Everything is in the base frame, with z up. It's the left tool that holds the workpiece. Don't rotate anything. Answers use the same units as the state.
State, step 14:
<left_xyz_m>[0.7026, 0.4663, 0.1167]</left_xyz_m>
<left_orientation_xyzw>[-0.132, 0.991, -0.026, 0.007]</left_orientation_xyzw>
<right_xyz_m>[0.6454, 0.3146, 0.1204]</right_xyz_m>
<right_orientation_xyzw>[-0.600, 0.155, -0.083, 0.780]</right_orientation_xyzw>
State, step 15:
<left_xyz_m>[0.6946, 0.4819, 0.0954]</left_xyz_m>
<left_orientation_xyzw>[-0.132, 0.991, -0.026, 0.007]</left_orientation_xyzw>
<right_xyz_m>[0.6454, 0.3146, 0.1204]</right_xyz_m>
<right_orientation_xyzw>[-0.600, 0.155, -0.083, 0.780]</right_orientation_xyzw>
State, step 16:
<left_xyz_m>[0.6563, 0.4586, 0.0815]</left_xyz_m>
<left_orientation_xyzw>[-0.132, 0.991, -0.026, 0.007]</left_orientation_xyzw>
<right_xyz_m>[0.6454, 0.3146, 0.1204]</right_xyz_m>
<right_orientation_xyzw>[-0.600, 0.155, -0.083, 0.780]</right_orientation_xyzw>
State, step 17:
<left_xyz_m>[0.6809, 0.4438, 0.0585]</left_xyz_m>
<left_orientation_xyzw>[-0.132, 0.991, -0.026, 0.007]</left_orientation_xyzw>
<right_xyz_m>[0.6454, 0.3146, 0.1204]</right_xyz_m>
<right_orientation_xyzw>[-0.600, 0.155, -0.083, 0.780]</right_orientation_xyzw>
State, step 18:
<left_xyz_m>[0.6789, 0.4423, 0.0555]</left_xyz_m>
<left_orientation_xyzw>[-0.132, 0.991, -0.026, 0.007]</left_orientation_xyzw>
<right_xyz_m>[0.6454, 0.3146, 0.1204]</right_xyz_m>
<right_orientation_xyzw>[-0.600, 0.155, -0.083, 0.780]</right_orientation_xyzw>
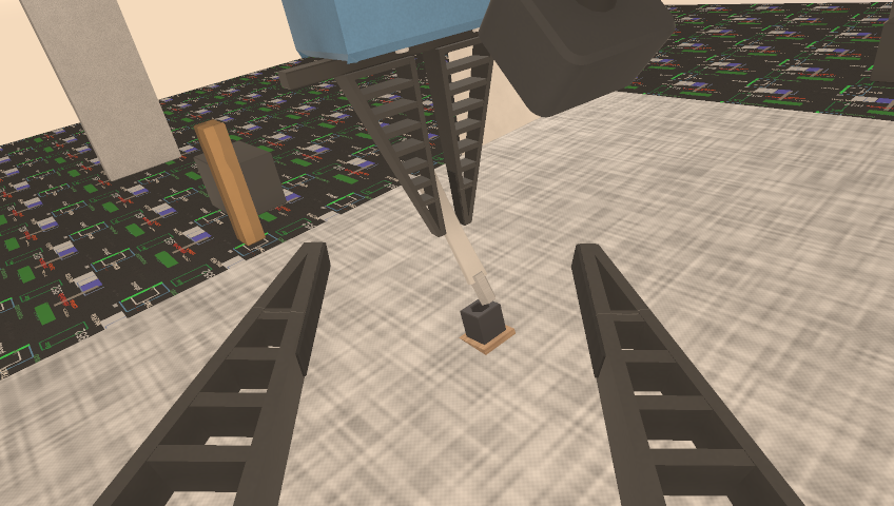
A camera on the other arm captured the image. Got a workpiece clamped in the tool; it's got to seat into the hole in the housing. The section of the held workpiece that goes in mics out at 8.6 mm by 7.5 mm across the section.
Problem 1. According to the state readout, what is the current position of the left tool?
[0.6789, 0.4423, 0.0555]
